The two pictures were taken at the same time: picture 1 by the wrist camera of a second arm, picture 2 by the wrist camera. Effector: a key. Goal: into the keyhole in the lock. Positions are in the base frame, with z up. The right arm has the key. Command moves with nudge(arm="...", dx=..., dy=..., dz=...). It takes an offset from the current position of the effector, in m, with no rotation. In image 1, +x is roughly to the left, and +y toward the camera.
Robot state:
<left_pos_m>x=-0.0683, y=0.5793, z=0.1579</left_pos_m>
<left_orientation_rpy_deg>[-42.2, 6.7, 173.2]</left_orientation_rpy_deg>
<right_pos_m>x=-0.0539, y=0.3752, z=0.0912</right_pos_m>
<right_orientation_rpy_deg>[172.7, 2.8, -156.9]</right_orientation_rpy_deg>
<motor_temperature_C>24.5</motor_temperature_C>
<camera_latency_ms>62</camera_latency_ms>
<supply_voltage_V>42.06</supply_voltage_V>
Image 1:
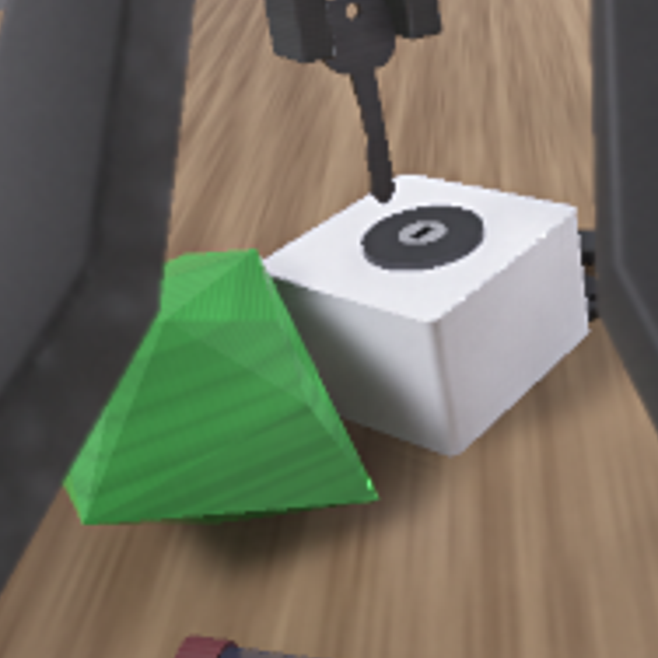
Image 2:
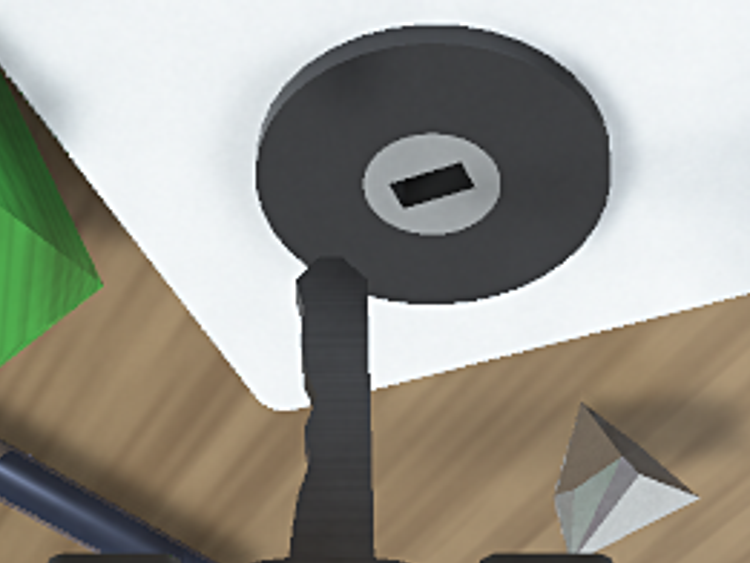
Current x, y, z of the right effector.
x=-0.0539, y=0.3752, z=0.0912
